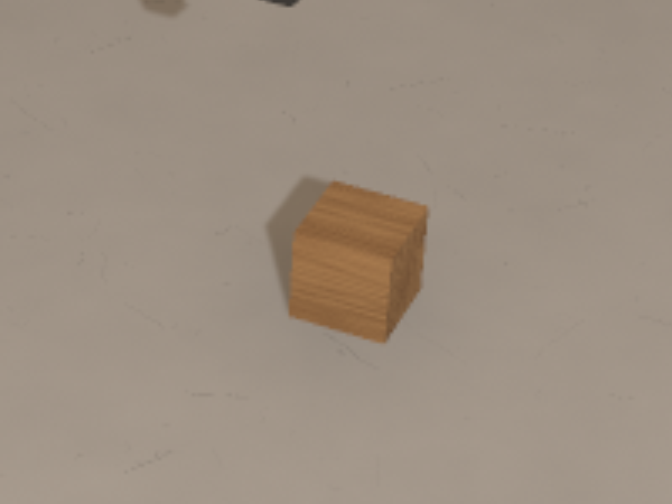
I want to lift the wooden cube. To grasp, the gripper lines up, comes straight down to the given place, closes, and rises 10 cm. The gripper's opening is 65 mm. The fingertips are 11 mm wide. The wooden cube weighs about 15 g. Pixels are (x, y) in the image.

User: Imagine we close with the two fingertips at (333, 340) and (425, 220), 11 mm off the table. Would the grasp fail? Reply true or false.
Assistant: false
